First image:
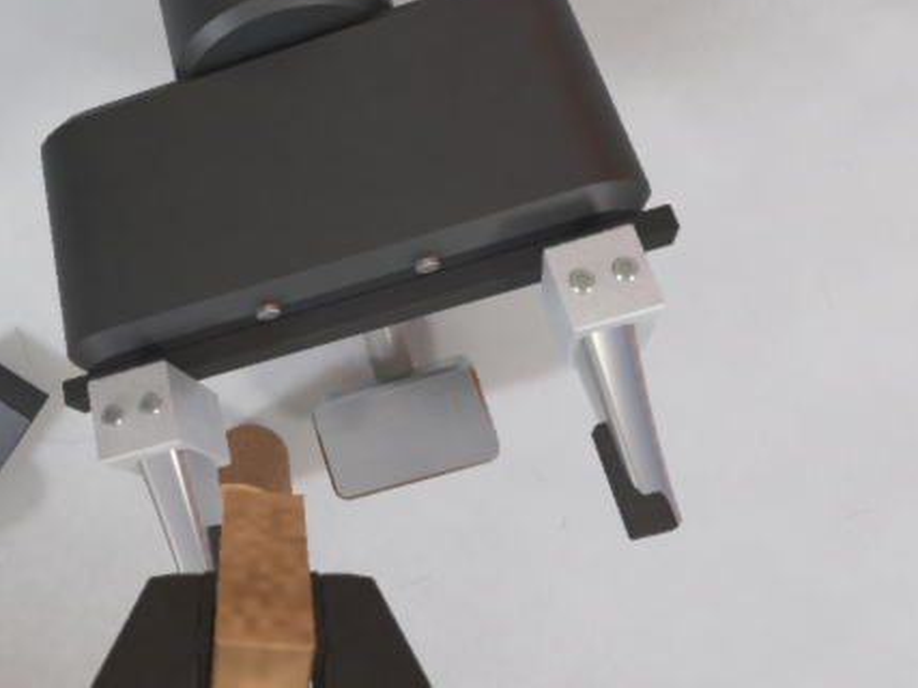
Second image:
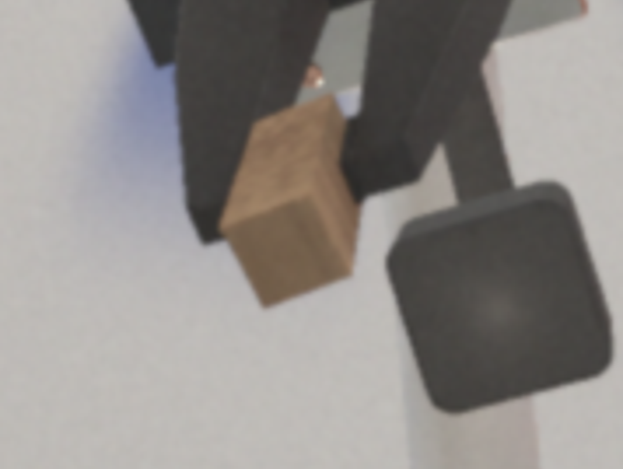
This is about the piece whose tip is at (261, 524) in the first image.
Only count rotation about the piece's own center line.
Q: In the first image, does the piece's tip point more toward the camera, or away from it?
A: away
